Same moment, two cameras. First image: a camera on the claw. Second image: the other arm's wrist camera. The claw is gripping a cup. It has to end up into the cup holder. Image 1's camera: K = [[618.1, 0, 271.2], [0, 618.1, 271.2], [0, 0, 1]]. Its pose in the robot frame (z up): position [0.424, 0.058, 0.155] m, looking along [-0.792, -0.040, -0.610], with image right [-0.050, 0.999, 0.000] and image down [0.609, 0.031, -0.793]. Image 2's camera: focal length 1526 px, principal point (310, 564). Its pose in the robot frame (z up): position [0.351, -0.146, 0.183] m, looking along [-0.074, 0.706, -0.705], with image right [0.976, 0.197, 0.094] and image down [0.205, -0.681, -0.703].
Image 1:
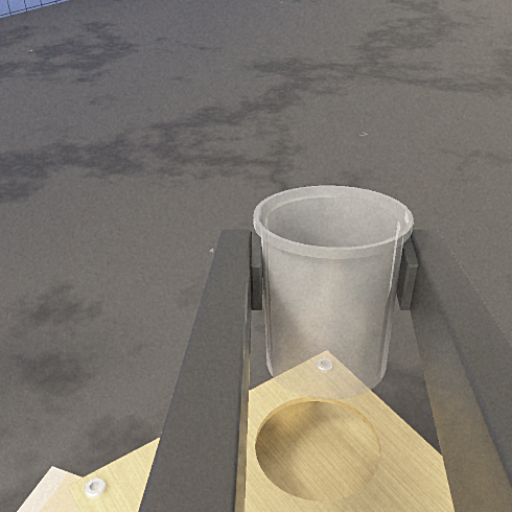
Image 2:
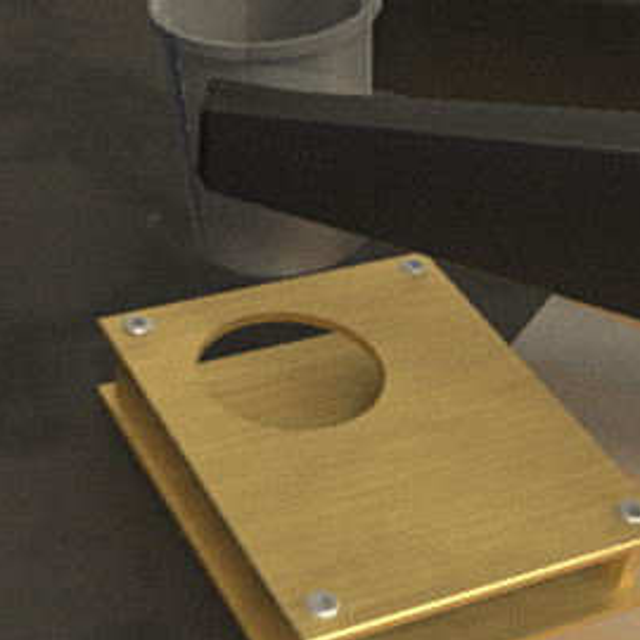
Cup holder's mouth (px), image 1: (317, 444)
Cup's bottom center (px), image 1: (326, 360)
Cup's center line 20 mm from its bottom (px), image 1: (329, 290)
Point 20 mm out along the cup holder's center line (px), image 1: (321, 394)
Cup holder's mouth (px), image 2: (291, 368)
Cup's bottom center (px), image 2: (282, 226)
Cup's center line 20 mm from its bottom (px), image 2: (273, 113)
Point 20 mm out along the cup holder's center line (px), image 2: (301, 273)
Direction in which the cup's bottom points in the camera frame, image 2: [0.06, 0.72, 0.70]
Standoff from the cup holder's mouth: 0.028 m
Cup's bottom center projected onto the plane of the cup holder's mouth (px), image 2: (269, 361)
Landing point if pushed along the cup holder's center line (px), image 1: (320, 432)
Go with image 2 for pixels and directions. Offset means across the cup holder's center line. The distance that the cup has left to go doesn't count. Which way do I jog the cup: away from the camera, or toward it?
toward
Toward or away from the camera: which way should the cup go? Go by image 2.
Toward the camera
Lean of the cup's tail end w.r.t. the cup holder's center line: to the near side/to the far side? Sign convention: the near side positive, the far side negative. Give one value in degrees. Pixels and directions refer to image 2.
-0.5
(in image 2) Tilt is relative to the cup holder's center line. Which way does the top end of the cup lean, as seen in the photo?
Left
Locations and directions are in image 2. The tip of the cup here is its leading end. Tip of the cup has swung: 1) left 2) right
2
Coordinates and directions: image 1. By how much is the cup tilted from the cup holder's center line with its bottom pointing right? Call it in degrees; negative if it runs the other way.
+1.4
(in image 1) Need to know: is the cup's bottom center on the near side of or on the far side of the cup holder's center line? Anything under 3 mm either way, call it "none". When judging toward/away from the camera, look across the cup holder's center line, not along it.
Far side
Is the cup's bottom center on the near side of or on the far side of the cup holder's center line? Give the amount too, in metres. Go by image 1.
Far side, 0.004 m
